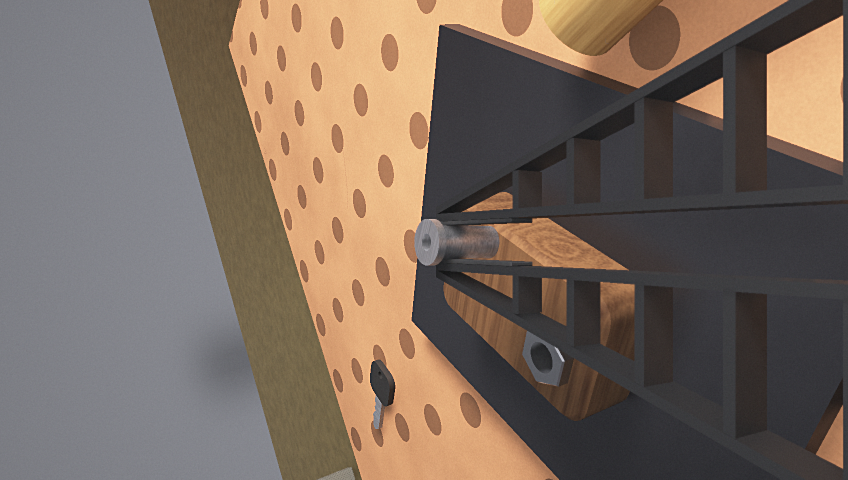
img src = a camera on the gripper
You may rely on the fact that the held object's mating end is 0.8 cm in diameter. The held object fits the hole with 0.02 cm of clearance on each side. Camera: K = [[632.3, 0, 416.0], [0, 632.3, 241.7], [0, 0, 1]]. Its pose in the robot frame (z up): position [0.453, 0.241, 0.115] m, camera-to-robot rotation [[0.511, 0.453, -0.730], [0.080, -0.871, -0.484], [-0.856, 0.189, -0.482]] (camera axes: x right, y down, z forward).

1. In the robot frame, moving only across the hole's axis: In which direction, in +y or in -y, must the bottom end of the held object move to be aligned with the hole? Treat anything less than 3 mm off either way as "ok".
-y

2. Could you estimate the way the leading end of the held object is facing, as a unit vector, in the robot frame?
[0.06, -0.18, -0.98]

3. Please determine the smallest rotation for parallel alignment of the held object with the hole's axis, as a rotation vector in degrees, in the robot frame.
[10, 3, 0]

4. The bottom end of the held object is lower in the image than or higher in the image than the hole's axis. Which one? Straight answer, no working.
higher

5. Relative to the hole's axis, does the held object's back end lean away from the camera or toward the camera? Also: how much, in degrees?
toward, 5 degrees

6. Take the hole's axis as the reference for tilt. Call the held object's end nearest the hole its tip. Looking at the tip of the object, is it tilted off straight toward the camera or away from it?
Away

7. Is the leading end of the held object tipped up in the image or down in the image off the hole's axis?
down

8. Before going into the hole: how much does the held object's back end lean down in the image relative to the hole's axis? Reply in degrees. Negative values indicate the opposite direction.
-10

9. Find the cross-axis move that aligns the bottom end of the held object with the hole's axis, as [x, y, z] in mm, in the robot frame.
[15.7, -27.9, 0.0]

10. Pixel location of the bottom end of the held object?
(489, 242)

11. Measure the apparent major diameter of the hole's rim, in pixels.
33 px

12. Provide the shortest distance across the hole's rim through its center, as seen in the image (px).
19 px

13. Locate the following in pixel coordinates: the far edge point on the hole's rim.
(531, 359)

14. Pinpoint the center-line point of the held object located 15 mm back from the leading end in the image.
(437, 242)

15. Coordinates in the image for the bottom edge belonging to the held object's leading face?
(491, 257)

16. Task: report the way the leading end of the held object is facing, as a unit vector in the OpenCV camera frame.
[0.86, 0.00, 0.52]

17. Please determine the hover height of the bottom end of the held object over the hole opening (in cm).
1.0 cm

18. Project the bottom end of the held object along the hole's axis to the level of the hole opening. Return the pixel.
(520, 234)

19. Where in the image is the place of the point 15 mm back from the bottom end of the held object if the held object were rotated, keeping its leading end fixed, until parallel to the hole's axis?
(437, 254)
